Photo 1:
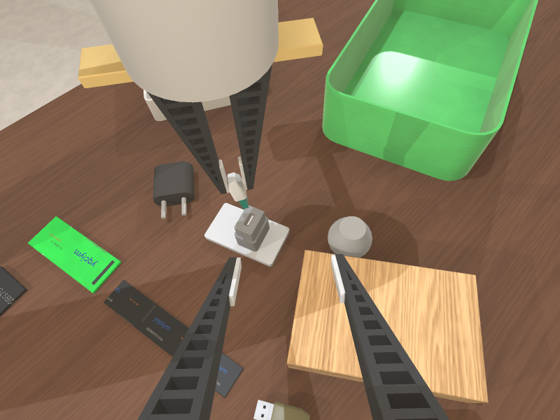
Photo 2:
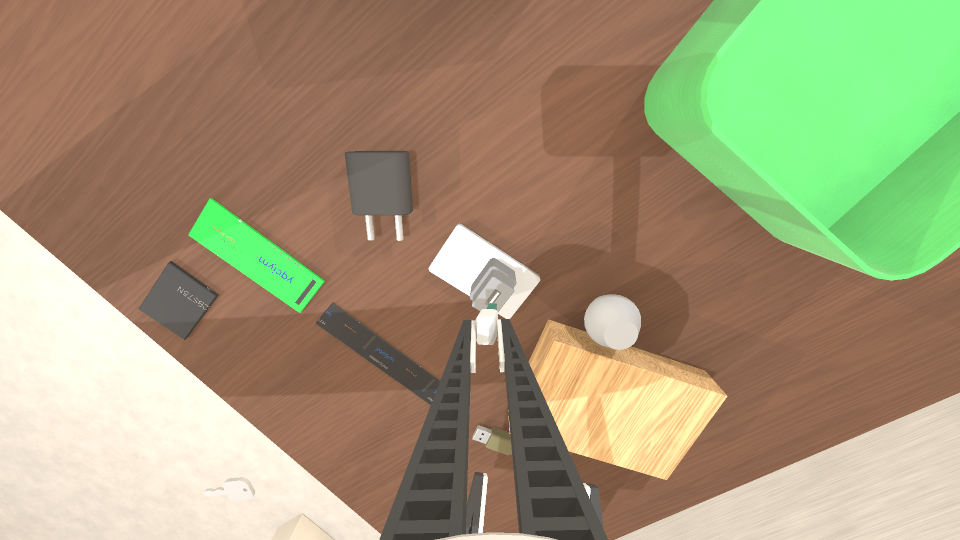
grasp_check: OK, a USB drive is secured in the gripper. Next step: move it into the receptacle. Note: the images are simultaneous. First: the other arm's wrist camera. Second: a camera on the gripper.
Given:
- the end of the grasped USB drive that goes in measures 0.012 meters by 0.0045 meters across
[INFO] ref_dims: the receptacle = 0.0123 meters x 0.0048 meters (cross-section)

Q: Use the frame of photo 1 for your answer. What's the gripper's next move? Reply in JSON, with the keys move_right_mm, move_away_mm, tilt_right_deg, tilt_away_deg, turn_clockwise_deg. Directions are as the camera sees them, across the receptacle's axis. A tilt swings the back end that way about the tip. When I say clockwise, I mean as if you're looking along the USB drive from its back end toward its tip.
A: {"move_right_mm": -0.5, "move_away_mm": -1.8, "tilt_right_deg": 9, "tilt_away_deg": -7, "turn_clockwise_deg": 36}
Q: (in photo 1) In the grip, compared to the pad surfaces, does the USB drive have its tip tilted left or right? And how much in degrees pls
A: 11.1° right
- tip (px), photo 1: (245, 202)
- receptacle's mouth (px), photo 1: (249, 219)
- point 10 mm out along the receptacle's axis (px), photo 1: (247, 213)
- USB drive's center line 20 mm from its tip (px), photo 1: (236, 186)
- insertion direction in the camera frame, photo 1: [0.05, 0.50, 0.87]
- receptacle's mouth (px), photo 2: (492, 298)
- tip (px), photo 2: (493, 313)
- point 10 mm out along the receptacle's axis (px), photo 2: (492, 305)
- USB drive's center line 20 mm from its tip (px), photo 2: (486, 327)
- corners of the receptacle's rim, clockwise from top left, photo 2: (495, 288), (501, 292), (490, 307), (484, 303)
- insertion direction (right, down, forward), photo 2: [0.04, -0.35, 0.93]
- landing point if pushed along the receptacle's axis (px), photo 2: (493, 295)
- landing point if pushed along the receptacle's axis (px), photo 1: (249, 217)
